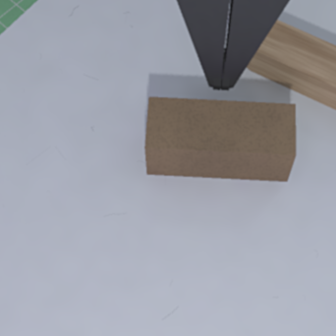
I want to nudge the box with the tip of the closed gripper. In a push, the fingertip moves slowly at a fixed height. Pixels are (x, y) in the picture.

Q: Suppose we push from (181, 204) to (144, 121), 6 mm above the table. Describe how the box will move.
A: It slides, and turns clockwise by about 40° (seen from above).

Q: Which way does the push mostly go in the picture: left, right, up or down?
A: up
